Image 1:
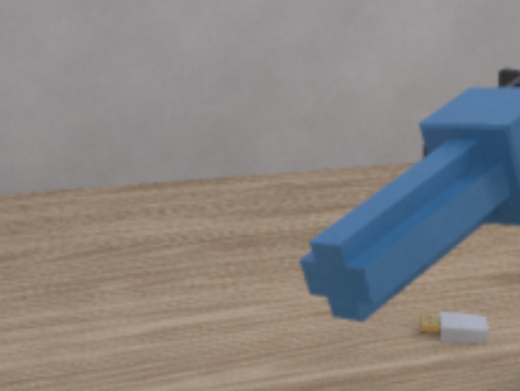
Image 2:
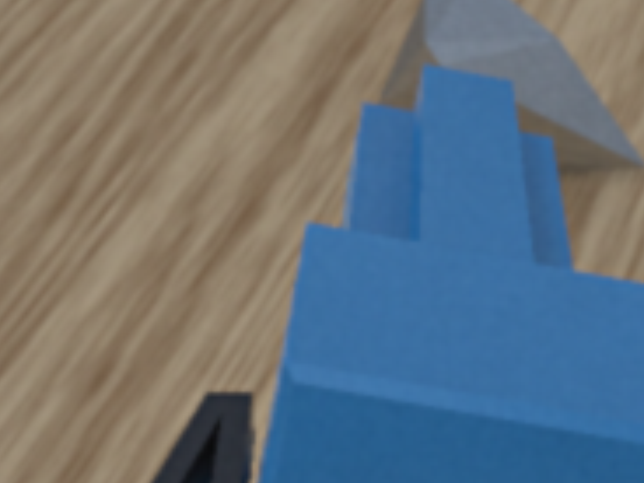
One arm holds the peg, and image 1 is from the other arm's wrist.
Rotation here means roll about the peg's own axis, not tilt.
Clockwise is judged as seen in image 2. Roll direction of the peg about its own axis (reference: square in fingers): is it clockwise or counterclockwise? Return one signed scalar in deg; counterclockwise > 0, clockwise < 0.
-10.0
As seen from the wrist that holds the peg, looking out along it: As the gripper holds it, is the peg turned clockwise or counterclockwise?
clockwise
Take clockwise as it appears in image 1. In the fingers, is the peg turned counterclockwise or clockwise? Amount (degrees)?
counterclockwise, 10.0 deg
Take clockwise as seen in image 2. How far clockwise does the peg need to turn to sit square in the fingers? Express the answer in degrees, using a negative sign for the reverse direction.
-10.0
